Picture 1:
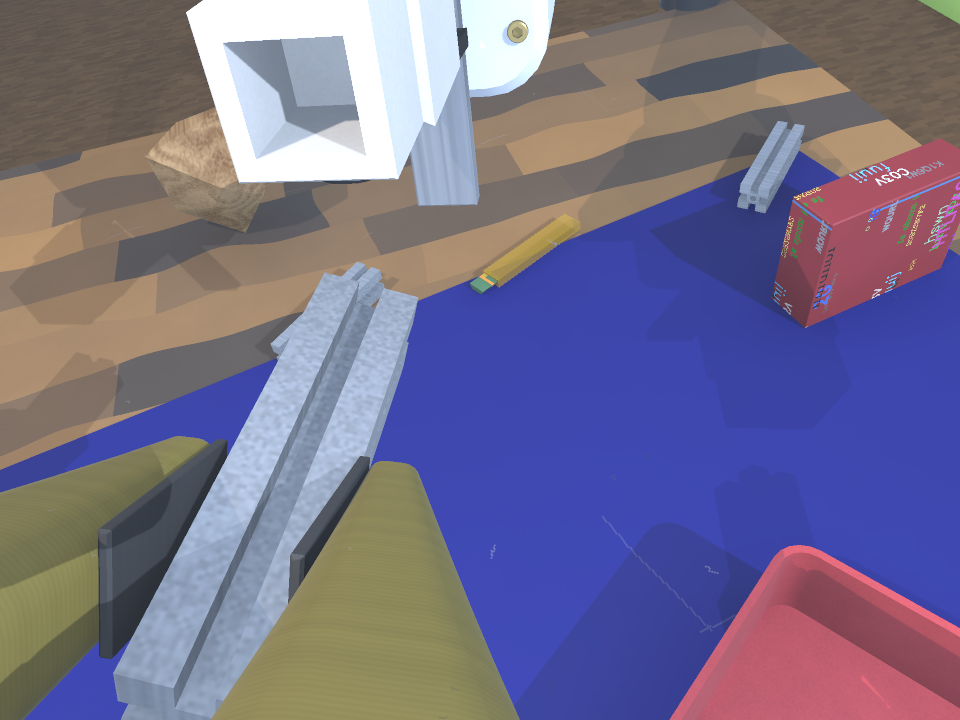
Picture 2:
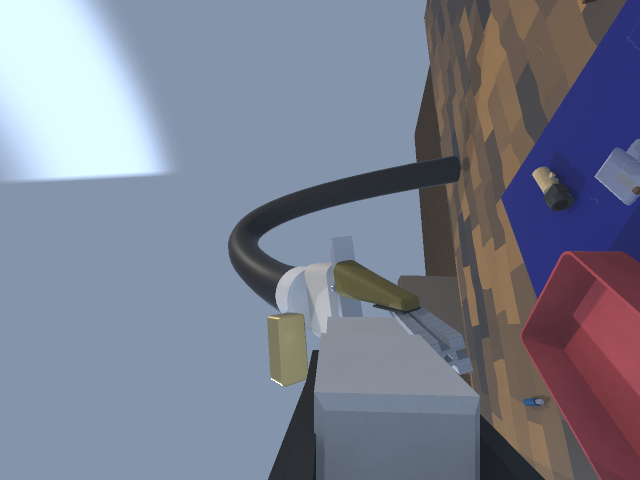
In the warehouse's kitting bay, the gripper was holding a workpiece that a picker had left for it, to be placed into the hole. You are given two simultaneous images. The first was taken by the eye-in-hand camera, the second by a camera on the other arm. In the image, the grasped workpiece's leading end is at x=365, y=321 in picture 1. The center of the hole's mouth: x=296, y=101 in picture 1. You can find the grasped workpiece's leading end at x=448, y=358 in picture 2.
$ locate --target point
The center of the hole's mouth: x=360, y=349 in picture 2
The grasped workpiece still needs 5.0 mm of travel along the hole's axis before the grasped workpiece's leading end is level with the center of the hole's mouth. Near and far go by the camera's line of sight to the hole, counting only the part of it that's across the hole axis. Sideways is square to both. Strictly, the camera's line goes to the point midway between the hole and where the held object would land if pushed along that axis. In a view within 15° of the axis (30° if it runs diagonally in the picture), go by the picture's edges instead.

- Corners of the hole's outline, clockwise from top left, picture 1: x=222, y=42, x=342, y=35, x=366, y=156, x=256, y=159
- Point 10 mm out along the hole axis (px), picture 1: x=273, y=131
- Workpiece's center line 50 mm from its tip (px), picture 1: x=254, y=588
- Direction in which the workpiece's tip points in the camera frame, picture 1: [0.14, -0.62, 0.77]
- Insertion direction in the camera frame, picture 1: [0.13, -0.63, 0.77]
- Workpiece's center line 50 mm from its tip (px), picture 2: x=408, y=319
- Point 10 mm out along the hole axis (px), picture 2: x=357, y=339
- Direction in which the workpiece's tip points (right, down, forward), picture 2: [-0.04, 0.01, -1.00]
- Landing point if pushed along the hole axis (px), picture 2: x=455, y=364
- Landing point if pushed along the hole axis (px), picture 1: x=372, y=303
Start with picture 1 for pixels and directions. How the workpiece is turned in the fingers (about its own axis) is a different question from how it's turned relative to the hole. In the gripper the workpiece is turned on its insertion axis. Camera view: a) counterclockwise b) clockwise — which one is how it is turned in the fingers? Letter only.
b
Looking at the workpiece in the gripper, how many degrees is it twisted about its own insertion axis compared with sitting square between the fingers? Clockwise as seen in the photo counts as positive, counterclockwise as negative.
10°
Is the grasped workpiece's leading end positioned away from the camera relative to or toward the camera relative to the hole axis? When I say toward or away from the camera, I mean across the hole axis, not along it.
Away
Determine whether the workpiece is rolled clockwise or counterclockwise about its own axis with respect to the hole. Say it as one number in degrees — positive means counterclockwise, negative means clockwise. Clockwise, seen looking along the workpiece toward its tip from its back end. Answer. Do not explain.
-18
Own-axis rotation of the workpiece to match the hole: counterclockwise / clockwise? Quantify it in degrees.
Counterclockwise, 18 degrees
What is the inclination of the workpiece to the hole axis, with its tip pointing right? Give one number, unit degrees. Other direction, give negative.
1
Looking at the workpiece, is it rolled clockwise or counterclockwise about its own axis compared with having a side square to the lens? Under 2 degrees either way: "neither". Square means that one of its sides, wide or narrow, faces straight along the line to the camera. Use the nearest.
Counterclockwise
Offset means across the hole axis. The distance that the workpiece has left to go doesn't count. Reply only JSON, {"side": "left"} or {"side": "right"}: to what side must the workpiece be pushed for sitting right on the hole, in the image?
{"side": "left"}
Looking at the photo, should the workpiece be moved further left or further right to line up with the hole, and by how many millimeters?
Further left, 24.0 mm
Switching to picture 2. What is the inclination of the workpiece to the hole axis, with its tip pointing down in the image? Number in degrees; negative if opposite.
1
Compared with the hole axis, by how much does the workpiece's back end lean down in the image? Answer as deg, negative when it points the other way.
-1
